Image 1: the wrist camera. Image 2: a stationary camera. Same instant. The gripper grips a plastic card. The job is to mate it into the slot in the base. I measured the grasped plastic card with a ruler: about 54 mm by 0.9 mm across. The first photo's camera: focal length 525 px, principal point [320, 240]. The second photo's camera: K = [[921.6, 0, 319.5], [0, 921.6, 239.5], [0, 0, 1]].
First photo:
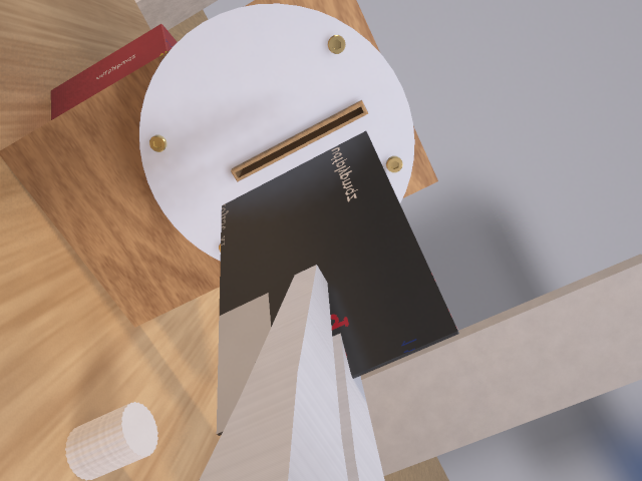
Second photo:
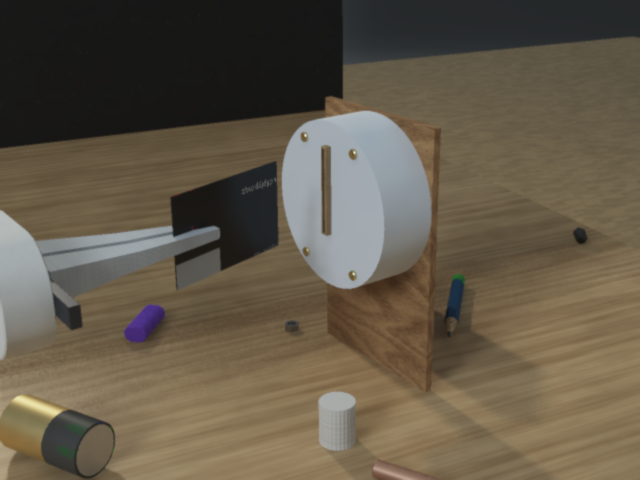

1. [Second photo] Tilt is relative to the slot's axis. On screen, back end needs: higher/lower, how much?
Higher, 6°
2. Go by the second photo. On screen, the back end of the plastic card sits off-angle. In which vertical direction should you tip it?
Up
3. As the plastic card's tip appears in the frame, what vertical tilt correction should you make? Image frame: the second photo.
Tip tilted down
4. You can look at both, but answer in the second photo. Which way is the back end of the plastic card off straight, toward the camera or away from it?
Toward the camera, by 15°.
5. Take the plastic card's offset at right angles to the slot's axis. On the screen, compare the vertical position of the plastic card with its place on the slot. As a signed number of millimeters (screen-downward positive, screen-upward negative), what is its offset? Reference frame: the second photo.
+0.7 mm
